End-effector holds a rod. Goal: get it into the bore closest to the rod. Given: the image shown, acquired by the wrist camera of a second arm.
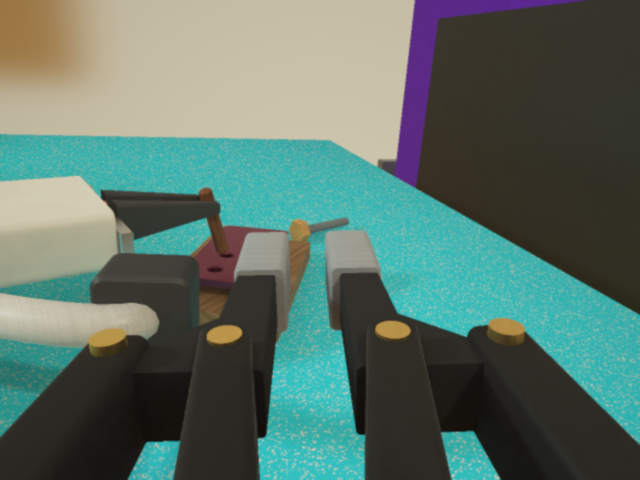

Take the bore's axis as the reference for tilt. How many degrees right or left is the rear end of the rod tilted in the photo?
14° left.
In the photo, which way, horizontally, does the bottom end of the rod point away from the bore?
Right
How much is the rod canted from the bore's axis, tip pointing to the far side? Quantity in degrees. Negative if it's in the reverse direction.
7
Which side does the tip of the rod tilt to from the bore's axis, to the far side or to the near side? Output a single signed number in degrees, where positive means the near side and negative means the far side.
-7
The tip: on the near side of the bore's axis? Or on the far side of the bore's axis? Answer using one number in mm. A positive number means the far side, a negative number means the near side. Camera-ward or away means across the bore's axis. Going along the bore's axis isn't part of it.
2.1
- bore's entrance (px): x=215, y=268
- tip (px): x=223, y=251
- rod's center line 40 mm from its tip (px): x=206, y=193
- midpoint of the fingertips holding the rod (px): x=213, y=203
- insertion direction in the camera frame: [-0.06, 0.94, 0.34]
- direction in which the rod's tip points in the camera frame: [0.15, 0.86, 0.49]
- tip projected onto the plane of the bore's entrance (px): x=223, y=267
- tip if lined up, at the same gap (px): x=215, y=252
